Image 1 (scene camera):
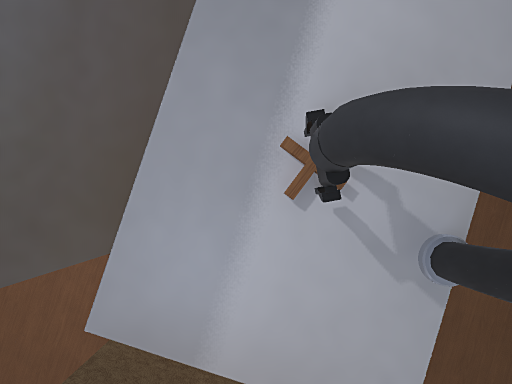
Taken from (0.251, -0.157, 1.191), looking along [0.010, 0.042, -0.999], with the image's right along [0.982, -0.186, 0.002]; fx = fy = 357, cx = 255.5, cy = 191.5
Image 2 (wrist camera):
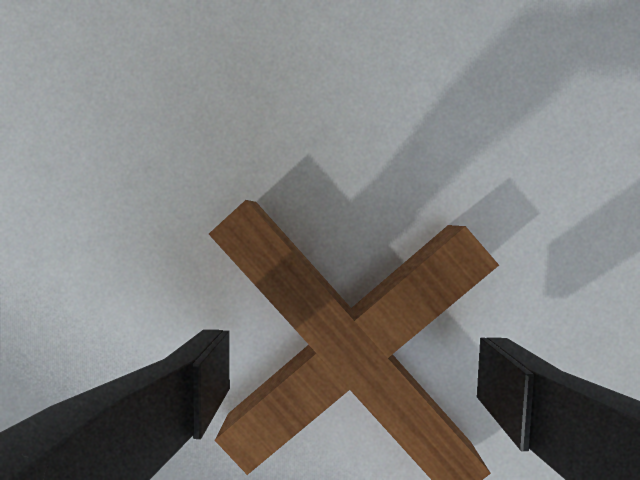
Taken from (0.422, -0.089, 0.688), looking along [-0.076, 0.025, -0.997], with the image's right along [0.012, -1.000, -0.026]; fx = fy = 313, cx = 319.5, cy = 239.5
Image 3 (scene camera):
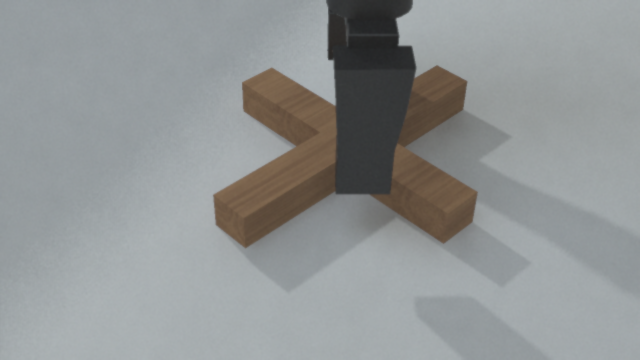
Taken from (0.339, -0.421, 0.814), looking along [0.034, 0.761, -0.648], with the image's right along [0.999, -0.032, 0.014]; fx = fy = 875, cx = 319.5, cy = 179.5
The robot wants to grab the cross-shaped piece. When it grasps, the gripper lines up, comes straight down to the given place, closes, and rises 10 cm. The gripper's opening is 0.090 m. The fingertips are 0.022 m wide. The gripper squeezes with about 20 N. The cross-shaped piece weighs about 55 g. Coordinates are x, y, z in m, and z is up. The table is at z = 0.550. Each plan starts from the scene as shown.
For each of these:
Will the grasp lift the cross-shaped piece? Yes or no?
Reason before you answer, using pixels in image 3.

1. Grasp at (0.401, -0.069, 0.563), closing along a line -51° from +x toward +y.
Open fingertips: (353, 63) and (483, 146)
Their height above the table: 0.013 m
Way in: clear.
The fingers overlap it by 0.005 m from their tips.
Width at the pads: 0.021 m
Once gripped, the pads press on it head-on.
Weight: about 55 g
Center of mass: (350, 148), 0.046 m horizontally from the middle of where it's gripped
The pads can hold that.
Answer: Yes

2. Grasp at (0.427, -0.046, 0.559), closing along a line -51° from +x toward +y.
Open fingertips: (398, 46) and (528, 122)
Their height above the table: 0.009 m
Way in: clear.
The fingers overlap it by 0.008 m from their tips.
Width at the pads: 0.019 m
Once gripped, the pads press on it head-on.
Weight: about 55 g
Center of mass: (350, 148), 0.072 m horizontally from the middle of where it's gripped
The pads can hold that.
Answer: Yes

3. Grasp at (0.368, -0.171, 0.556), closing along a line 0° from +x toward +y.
Open fingertips: (251, 263) and (470, 259)
Their height above the table: 0.006 m
Way in: clear.
Between the pads: nothing. They close 0.005 m to the side of it.
Answer: No

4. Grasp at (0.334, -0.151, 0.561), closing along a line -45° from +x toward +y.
Open fingertips: (208, 172) and (359, 274)
Their height above the table: 0.011 m
Way in: clear.
The fingers overlap it by 0.007 m from their tips.
Width at the pads: 0.022 m
Once gripped, the pads press on it head-on.
Weight: about 55 g
Center of mass: (350, 148), 0.060 m horizontally from the middle of where it's gripped
The pads can hold that.
Answer: Yes

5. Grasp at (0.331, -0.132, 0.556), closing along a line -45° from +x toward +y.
Open fingertips: (205, 155) and (348, 250)
Their height above the table: 0.006 m
Way in: clear.
The fingers overlap it by 0.011 m from their tips.
Width at the pads: 0.020 m
Once gripped, the pads press on it head-on.
Weight: about 55 g
Center of mass: (350, 148), 0.050 m horizontally from the middle of where it's gripped
The pads can hold that.
Answer: Yes
